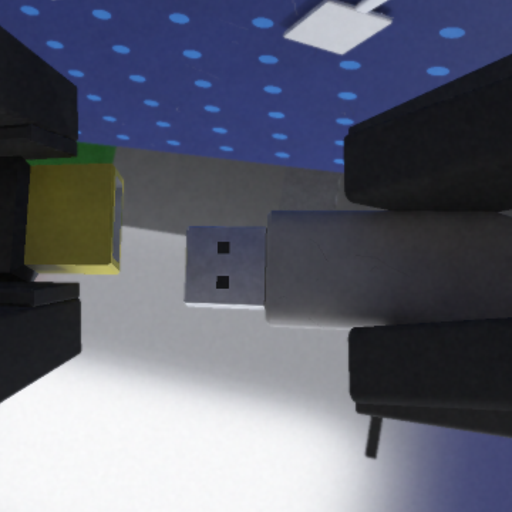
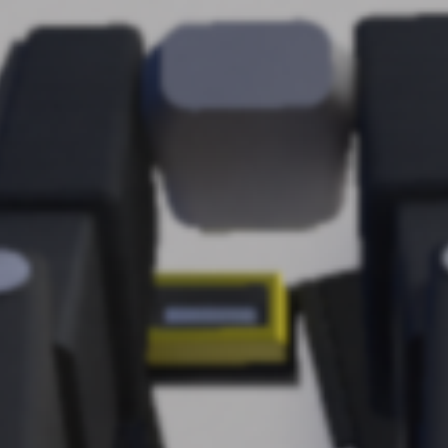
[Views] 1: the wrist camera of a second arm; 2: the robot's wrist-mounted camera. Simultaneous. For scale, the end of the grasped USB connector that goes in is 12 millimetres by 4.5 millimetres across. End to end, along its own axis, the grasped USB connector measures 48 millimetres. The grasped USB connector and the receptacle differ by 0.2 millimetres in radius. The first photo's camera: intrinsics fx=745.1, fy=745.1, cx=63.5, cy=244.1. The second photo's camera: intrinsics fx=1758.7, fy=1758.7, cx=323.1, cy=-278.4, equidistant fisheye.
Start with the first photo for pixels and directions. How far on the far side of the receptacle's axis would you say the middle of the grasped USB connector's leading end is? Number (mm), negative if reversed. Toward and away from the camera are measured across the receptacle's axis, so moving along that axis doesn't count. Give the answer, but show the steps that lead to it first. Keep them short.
The first photo: leading end at [186, 266], receptacle at [117, 219]
The second photo: leading end at [258, 211], receptacle at [209, 306]
Let g be the gap along the axis, d the offset away from the first photo's camera, and s the offset downward in the first photo
s ≈ 7.1 mm
In the first photo it looks 10.7 mm out along the axis: 0.98 g + 0.2 d - 0.01 s = 10.7
In the second photo it looks 7.8 mm out along the axis: 0.21 g + 0.97 d - 0.08 s = 7.8
Solving: g = 9.7 mm, d = 6.5 mm
Answer: 6.5
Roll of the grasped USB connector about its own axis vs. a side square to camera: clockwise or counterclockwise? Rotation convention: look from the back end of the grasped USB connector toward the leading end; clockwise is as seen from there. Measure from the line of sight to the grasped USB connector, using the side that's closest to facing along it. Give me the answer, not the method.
clockwise
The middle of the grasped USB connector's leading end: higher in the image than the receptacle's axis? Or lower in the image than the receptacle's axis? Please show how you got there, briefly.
Leading end at [186, 266], receptacle at [117, 219]
Gap along the axis ≈ 9.6 mm
Pushed straight in, it lands at [125, 266]
Its miss has a component of 46.0 px down in the image
Scale that way ≈ 6.48 px/mm
Offset = 46.0 / 6.48 = 7.1 mm
Answer: lower
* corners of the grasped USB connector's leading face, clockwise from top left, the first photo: [186, 225], [190, 231], [187, 306], [183, 303]
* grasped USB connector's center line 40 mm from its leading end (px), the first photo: [474, 273]
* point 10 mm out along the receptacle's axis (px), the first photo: [184, 219]
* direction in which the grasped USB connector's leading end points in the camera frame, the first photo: [-0.96, -0.02, 0.28]
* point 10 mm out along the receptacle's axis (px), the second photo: [203, 286]
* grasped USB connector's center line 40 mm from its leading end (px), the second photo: [249, 95]
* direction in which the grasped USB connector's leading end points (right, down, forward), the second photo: [-0.02, 0.50, 0.87]
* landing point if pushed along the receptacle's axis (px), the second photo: [261, 234]
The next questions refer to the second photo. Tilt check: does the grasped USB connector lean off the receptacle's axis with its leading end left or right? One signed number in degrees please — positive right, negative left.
-1
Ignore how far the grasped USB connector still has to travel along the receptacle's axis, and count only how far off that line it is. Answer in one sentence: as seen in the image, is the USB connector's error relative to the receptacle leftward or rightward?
Its error is rightward.
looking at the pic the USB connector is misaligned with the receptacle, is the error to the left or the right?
to the right
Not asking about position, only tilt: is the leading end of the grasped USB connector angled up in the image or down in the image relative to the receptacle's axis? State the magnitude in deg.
up, 1 degree
